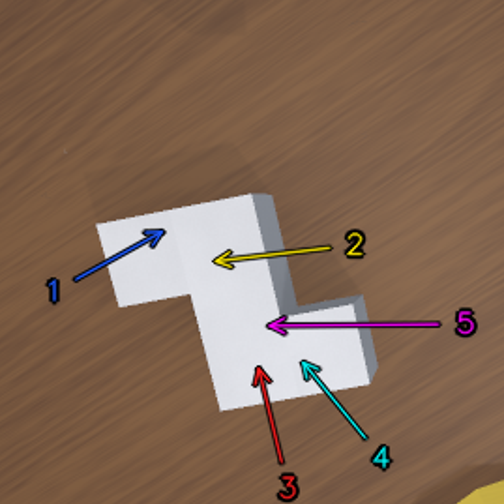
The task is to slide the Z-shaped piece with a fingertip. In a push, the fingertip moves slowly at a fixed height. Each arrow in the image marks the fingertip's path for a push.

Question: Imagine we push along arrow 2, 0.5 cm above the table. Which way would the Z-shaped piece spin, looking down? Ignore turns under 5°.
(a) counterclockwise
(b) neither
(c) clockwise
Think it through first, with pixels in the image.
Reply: The push goes from [329, 247] to [215, 261].
In the image, it goes mostly left.
The center of mass is at [246, 300]. Projected to the push's height, it's at [253, 297].
The push's line passes above the center of mass.
Pushing left, above the center of mass, turns it counterclockwise.
Answer: a
